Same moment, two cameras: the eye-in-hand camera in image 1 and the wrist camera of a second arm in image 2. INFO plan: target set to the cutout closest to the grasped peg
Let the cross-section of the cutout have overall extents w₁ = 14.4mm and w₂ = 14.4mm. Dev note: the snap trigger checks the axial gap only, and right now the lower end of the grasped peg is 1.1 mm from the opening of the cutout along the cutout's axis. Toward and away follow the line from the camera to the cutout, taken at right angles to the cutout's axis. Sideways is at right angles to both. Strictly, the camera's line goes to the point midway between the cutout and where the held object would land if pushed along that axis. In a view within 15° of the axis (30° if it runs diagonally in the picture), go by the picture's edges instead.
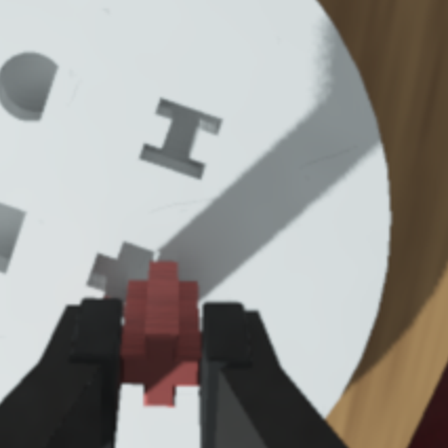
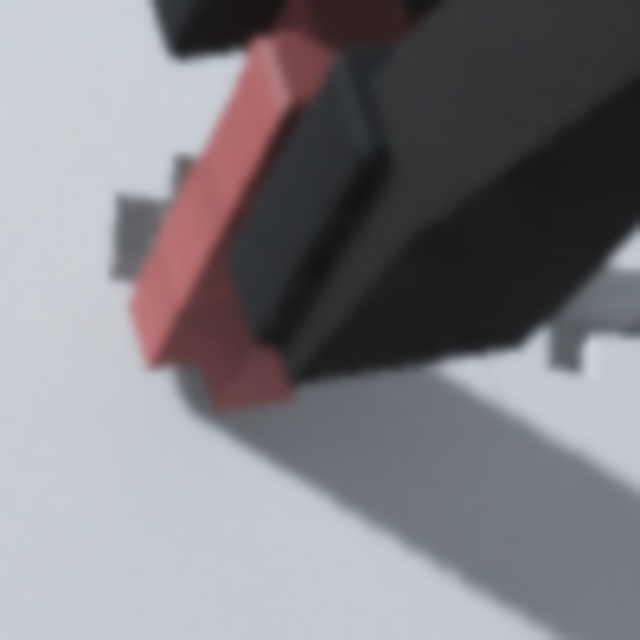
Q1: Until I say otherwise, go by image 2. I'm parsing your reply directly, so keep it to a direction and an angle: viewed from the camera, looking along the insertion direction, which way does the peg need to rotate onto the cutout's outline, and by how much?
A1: clockwise 18°
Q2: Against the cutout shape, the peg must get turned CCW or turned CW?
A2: CW
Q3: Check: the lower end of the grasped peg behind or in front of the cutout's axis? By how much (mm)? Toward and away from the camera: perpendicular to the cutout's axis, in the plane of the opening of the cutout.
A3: in front, 5.8 mm
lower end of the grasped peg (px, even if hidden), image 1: (162, 292)
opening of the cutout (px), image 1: (128, 281)
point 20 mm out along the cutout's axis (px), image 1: (123, 324)
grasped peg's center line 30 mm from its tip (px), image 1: (160, 361)
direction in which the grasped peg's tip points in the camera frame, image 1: [0.03, -0.22, 0.98]
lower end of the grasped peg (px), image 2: (224, 327)
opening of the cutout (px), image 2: (217, 250)
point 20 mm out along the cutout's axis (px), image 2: (298, 97)
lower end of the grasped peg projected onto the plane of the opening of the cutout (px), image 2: (220, 335)
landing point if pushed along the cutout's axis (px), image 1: (162, 290)
